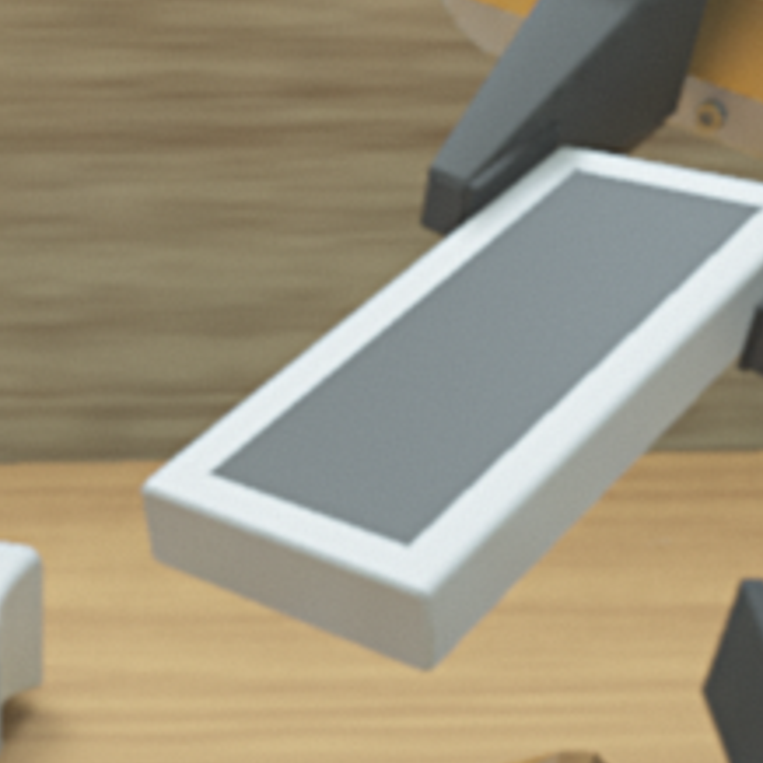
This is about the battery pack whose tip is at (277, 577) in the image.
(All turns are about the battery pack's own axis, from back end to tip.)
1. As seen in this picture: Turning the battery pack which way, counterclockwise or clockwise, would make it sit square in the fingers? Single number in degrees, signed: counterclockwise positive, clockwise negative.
-11
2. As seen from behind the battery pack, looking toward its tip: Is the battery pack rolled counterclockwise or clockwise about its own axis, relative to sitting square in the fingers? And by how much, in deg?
11° clockwise
